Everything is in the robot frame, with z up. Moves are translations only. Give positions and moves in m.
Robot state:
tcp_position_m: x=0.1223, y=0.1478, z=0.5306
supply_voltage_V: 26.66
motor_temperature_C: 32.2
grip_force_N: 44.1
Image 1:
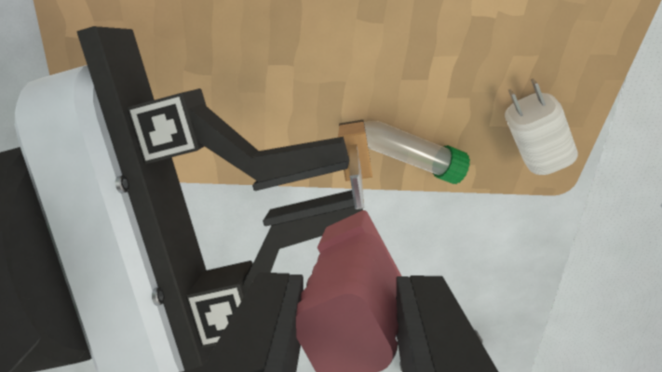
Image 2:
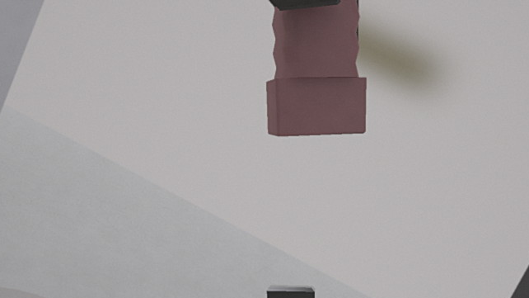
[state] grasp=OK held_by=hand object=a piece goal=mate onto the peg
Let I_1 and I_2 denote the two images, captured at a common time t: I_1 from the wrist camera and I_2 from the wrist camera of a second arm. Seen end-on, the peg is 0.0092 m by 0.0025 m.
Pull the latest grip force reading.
44.1 N
